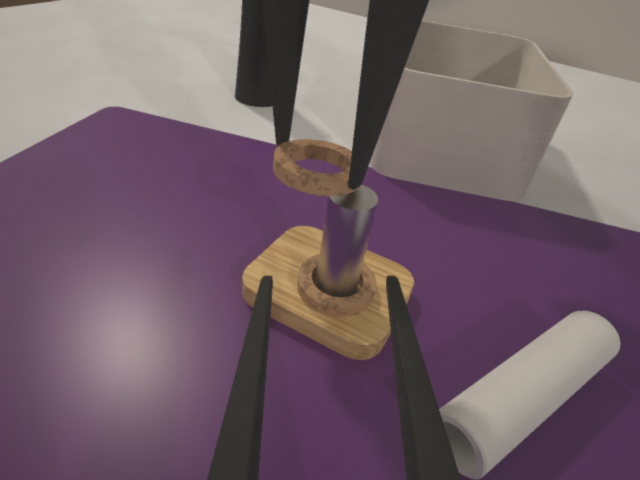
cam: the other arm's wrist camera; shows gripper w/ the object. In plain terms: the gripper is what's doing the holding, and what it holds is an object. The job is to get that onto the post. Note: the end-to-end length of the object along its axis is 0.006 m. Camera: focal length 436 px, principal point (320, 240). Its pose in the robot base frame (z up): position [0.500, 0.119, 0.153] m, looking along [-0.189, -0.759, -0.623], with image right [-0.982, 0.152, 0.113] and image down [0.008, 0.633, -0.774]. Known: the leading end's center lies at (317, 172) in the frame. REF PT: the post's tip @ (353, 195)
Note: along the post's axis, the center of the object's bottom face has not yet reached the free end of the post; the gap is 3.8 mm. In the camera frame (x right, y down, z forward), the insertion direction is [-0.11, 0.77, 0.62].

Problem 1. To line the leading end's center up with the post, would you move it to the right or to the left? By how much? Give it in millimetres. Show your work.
Leading end at (317, 172), post at (353, 195)
Gap along the axis ≈ 3.8 mm
Pushed straight on, it lands at (316, 181)
Its miss has a component of 38.4 px to the left
Scale that way ≈ 2.52 px/mm
Offset = 38.4 / 2.52 = 15.2 mm
So: 15.2 mm right
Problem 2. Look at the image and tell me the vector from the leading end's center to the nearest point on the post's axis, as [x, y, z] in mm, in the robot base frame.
[-13.0, 10.3, 0.0]
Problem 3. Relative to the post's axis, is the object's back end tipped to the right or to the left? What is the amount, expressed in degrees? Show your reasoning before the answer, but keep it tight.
Leading end at (317, 172)
10 mm back along its center line: (321, 149)
If it were straight, that would be at (320, 150)
The difference has a component of 1.0 px to the right
At about 2.61 px/mm, that's 1.0 / 2.61 = 0.4 mm
Its back end leans asin(0.4 / 10) = 2° that way, so its leading end points to the left
So: 2° right
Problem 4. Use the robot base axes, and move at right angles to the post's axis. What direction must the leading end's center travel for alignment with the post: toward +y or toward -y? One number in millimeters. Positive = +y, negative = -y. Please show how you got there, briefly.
Move to the right ≈ 15.2 mm, along [-0.97, 0.26, 0.00]
Move further from the camera ≈ -6.6 mm, along [-0.26, -0.97, 0.00]
y: 15.2 × 0.26 + -6.6 × -0.97 = 10.4 mm
So: 10.4
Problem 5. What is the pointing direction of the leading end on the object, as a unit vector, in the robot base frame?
[0.05, 0.04, -1.00]
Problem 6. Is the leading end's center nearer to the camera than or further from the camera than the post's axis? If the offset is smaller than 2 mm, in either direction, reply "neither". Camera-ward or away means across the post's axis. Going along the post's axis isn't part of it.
further
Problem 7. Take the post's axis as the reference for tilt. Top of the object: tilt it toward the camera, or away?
Toward
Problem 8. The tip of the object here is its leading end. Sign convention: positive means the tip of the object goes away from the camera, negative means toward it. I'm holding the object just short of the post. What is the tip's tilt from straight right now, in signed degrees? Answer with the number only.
-3
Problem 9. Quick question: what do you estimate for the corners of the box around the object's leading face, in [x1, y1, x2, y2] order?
[272, 152, 362, 196]
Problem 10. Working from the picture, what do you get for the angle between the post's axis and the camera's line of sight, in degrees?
58
